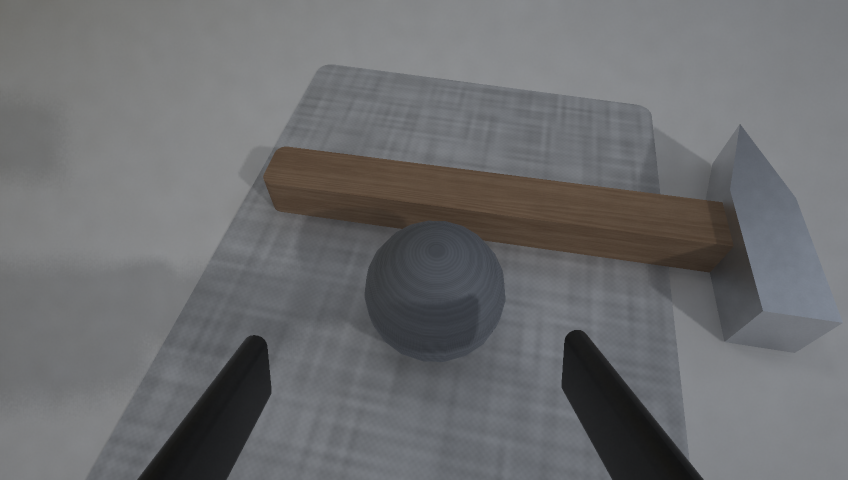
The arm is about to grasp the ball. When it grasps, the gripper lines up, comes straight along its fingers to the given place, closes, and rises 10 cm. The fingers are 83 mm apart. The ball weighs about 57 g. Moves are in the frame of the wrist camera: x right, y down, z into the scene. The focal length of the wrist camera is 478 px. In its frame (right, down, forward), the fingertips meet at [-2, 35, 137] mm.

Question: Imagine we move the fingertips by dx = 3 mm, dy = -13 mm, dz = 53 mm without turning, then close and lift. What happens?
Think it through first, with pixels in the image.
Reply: Open fingertips: [322, 297] and [532, 294]
Their height above the table: 32 mm
Way in: clear.
The fingers overlap it by 23 mm from their tips.
Width at the pads: 53 mm
Once gripped, the pads press on it about 20° from head-on.
Weight: about 57 g
Center of mass: [434, 290]
The pads can hold that.
Answer: It's held firmly, and lifts cleanly.

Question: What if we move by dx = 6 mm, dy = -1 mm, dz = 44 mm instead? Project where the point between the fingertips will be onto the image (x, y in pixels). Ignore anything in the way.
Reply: [433, 331]

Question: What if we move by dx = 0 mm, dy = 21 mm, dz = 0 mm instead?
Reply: [417, 436]

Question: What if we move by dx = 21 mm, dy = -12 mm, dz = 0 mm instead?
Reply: [491, 322]

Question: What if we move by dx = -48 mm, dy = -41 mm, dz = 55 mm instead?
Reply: [300, 224]

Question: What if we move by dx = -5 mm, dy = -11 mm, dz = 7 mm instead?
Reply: [400, 321]

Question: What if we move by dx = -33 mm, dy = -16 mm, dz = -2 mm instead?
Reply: [301, 308]

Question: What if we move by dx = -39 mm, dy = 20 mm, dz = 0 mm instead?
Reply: [280, 433]

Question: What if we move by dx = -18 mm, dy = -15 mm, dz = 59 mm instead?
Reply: [375, 290]
